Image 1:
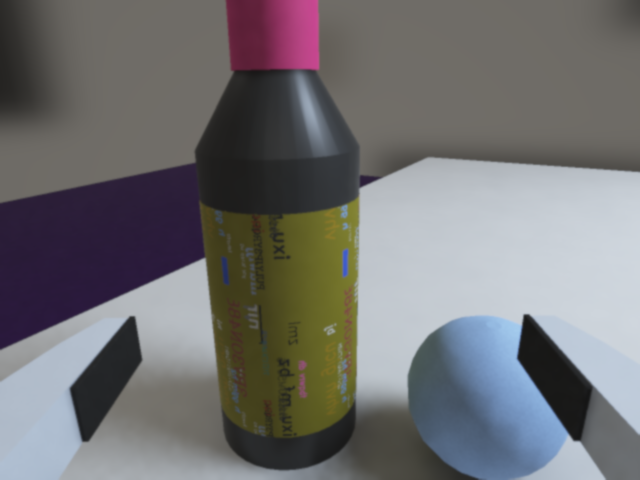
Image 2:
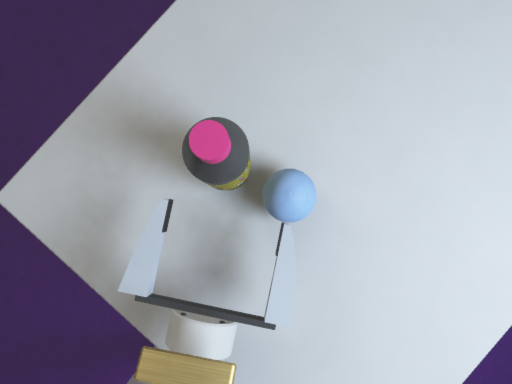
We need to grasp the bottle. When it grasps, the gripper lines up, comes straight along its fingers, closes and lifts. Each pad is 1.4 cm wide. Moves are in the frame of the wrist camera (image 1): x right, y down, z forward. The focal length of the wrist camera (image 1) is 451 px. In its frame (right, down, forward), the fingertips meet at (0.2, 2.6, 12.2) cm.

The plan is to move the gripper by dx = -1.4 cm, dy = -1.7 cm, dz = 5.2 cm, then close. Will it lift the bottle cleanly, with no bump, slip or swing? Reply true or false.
true

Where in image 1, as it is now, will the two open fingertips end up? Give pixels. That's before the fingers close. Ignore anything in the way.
(156, 264) and (422, 262)

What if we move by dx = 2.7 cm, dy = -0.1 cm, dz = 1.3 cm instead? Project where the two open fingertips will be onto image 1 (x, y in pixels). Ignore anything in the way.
(247, 326) and (592, 324)

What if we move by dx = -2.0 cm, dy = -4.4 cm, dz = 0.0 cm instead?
(67, 176) and (446, 172)

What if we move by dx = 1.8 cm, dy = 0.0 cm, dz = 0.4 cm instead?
(209, 335) and (579, 333)

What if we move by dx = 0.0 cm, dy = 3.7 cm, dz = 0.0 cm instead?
(139, 473) and (519, 473)

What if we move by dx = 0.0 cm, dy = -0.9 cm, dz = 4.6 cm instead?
(188, 288) and (464, 286)

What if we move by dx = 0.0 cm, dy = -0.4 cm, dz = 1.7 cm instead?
(161, 312) and (495, 310)
